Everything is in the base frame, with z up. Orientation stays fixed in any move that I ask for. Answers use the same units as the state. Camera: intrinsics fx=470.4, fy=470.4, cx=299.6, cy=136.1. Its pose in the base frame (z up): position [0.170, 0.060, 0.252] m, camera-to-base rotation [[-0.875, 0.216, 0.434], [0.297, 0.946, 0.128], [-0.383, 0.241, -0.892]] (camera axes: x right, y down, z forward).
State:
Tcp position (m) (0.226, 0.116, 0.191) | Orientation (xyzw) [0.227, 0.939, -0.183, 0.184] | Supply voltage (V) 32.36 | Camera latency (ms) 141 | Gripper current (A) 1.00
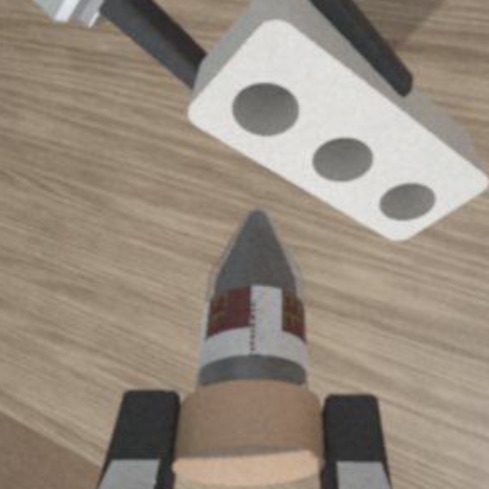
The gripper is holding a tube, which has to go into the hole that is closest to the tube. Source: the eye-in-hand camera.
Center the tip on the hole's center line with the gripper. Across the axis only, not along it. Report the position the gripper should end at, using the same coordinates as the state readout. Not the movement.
(0.229, 0.121, 0.189)
